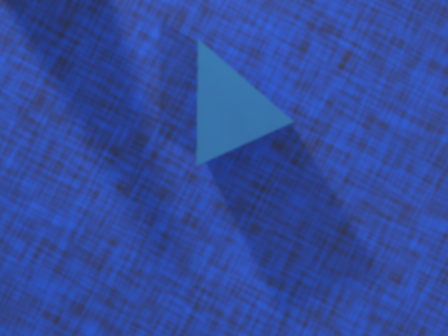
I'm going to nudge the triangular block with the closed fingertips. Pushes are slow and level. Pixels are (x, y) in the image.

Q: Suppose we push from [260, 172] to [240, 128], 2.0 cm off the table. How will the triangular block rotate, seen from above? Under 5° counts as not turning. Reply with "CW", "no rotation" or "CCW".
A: no rotation
